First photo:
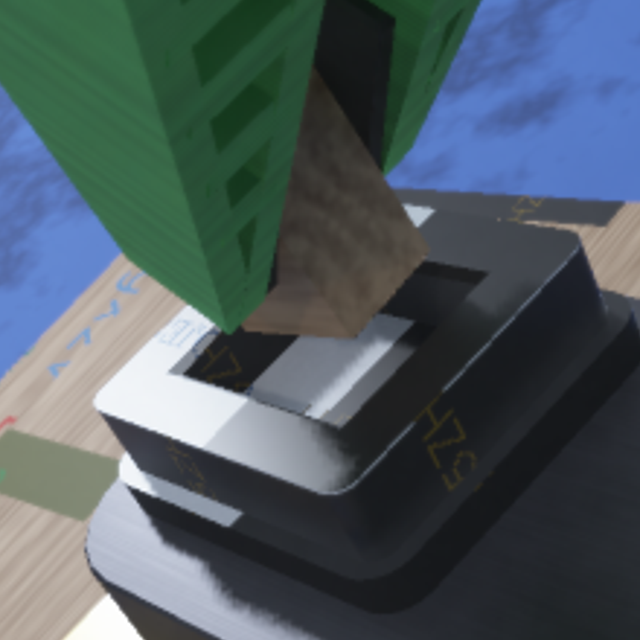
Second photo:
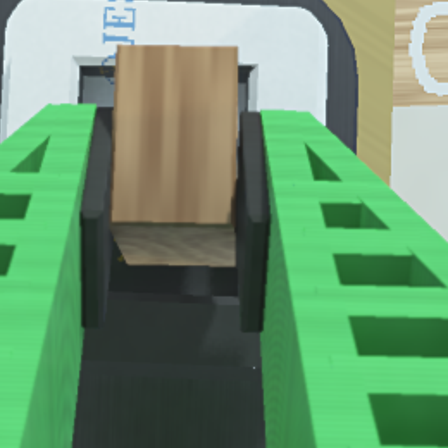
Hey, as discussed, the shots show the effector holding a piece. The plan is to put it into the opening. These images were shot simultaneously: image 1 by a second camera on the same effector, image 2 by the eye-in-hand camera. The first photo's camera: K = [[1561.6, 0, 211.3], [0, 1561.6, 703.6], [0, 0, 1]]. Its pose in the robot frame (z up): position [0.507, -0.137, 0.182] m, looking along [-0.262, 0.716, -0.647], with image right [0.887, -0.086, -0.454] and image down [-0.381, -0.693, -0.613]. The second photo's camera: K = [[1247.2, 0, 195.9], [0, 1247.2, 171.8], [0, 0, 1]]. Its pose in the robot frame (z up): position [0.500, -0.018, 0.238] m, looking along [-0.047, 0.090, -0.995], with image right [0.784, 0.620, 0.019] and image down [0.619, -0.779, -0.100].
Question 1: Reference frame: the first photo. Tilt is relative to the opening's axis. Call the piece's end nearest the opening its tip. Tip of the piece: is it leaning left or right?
Right.
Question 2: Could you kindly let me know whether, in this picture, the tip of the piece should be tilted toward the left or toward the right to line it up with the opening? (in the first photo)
The tip should be tilted toward the left.
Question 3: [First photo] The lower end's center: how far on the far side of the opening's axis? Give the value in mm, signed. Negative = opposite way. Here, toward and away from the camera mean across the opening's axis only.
1
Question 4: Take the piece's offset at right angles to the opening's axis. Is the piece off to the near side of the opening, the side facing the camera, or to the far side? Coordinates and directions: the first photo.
far
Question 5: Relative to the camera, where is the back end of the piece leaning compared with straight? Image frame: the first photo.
Away from the camera
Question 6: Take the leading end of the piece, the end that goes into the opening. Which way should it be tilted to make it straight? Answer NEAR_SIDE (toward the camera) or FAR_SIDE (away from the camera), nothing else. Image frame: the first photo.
FAR_SIDE
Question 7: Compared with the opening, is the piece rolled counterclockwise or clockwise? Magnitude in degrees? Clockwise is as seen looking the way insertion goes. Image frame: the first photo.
counterclockwise, 1 degree
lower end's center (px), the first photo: x=336, y=294
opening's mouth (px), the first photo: x=319, y=325
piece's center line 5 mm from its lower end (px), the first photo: x=307, y=253
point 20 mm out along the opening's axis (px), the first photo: x=223, y=143
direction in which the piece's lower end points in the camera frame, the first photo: [0.57, 0.61, 0.55]
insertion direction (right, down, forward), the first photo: [0.45, 0.61, 0.65]
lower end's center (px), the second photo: x=183, y=186
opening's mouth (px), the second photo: x=159, y=179
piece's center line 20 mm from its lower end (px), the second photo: x=174, y=135
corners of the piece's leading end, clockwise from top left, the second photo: x=133, y=108, x=237, y=110, x=234, y=266, x=127, y=264
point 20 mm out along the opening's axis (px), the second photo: x=157, y=159
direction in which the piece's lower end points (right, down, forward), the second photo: [0.03, 0.24, 0.97]
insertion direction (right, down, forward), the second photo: [-0.02, 0.10, 0.99]
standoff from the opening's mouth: 2 mm
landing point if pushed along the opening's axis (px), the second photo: x=183, y=187
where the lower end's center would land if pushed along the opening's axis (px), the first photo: x=343, y=308
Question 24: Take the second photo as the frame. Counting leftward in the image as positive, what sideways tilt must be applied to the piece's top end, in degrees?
-3°
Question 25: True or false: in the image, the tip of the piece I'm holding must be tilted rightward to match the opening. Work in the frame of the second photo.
False
